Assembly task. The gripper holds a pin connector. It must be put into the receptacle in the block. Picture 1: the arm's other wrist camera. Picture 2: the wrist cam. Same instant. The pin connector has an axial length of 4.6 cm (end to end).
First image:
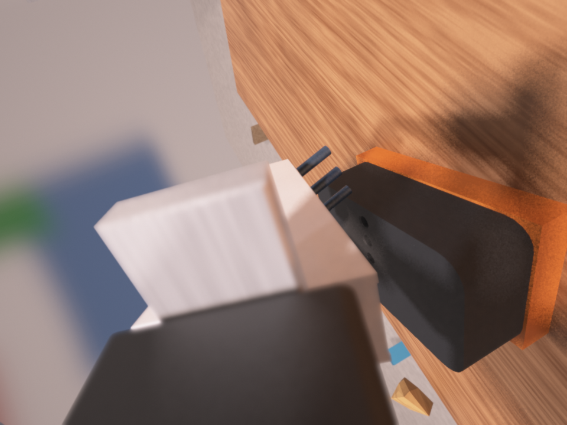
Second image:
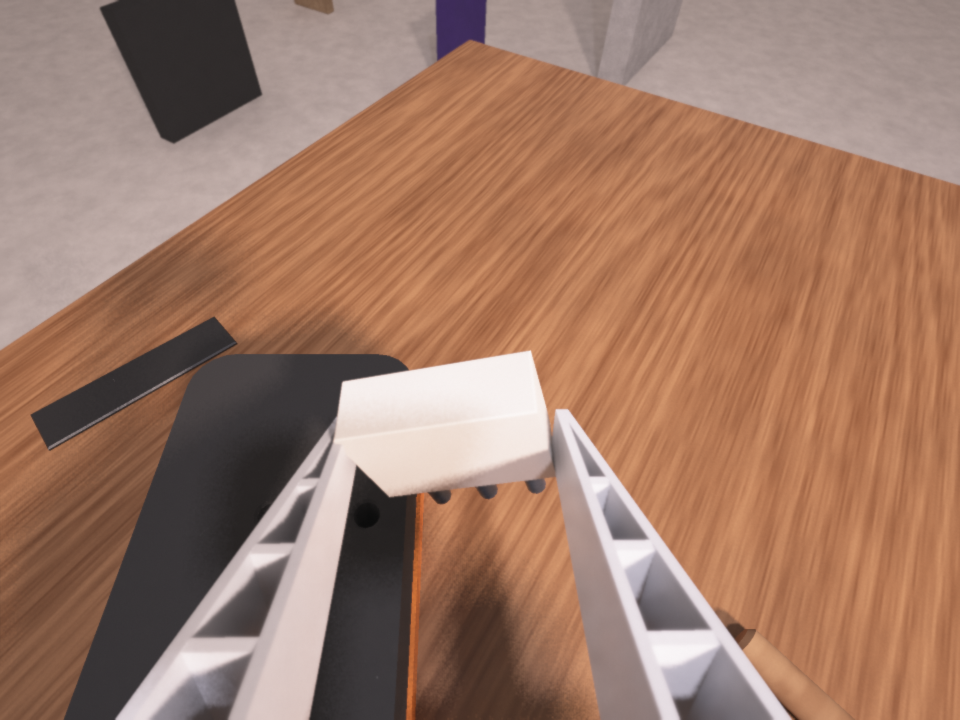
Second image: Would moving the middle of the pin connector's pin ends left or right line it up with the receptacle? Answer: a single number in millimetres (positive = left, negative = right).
42
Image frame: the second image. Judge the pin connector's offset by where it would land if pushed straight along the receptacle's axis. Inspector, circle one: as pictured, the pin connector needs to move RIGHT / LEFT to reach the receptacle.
Left
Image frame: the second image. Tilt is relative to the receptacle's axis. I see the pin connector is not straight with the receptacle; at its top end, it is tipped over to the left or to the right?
It is tipped to the left.
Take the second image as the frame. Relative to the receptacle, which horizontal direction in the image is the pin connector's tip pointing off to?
Right
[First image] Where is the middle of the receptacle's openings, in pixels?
(366, 241)
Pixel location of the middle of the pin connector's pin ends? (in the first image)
(338, 170)
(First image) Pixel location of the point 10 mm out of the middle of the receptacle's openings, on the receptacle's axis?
(350, 249)
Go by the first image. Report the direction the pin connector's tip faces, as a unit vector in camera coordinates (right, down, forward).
[0.78, -0.63, 0.07]
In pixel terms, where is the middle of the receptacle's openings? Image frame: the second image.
(318, 514)
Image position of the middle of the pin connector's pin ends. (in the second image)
(488, 490)
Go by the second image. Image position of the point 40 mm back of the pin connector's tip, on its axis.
(441, 411)
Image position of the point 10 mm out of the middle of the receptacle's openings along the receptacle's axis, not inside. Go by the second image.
(309, 498)
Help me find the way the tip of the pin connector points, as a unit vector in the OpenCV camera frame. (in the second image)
[0.25, 0.56, 0.79]
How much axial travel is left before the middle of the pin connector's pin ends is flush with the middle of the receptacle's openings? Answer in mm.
6 mm
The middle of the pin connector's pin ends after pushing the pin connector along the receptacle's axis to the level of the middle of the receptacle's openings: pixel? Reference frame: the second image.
(487, 499)
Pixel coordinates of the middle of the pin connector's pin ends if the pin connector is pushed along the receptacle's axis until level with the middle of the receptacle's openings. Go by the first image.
(349, 165)
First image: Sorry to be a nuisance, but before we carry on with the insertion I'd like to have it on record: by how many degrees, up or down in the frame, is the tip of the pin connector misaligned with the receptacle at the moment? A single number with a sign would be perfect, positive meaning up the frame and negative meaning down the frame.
+14°
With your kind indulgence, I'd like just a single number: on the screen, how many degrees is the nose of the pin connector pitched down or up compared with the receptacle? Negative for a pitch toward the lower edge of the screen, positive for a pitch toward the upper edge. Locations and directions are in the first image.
+14°
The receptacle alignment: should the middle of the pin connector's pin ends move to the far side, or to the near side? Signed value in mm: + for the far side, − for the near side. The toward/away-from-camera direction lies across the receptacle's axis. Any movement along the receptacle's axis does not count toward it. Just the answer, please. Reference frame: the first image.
21
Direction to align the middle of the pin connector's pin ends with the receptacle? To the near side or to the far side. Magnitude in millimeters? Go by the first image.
Far side, 21 mm
